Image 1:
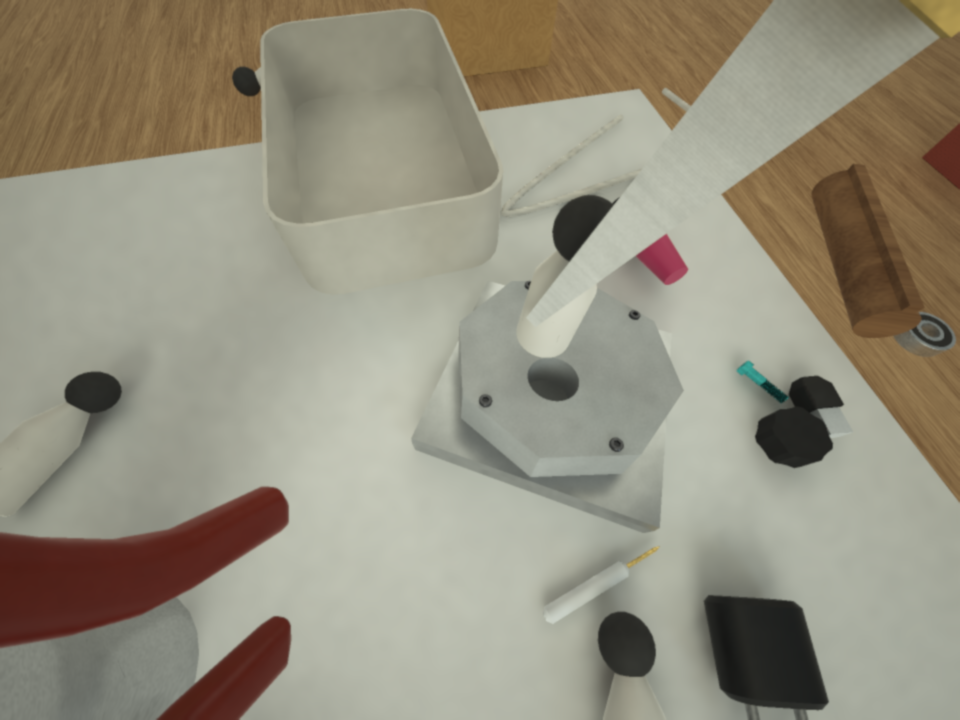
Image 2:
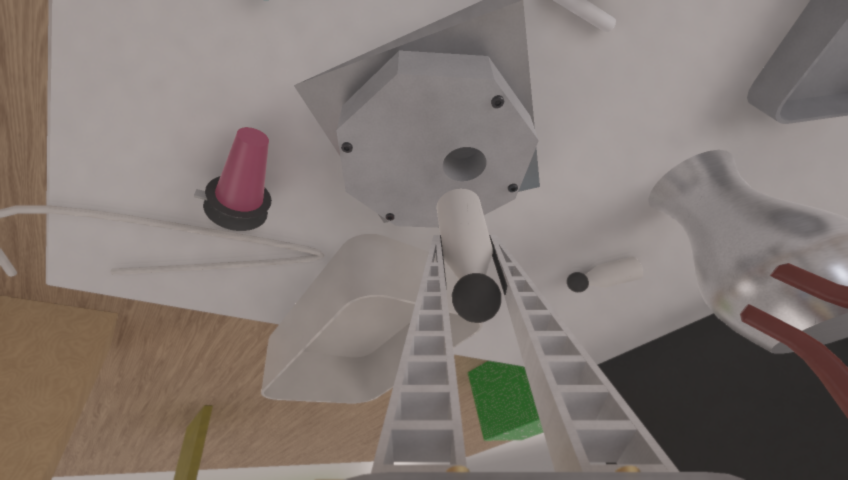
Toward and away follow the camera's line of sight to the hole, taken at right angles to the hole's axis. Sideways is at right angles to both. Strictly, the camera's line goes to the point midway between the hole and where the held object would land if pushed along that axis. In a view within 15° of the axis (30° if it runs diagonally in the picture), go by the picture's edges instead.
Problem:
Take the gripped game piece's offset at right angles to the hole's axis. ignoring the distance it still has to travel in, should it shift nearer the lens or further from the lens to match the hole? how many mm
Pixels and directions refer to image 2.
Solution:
nearer the lens, 12.5 mm

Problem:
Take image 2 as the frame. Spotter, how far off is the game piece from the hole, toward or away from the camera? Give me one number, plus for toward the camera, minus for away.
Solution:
-12.5 mm

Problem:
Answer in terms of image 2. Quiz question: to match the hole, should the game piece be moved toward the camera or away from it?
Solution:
Toward it

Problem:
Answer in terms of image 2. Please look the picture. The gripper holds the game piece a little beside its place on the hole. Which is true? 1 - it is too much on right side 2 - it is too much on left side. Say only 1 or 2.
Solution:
2

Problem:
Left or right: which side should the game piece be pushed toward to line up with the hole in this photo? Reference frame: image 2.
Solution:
right

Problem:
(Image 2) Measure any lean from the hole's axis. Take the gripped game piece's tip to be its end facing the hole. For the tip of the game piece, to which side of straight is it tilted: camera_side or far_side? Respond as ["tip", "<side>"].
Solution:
["tip", "far_side"]

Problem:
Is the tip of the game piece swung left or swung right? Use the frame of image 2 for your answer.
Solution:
It's swung left.
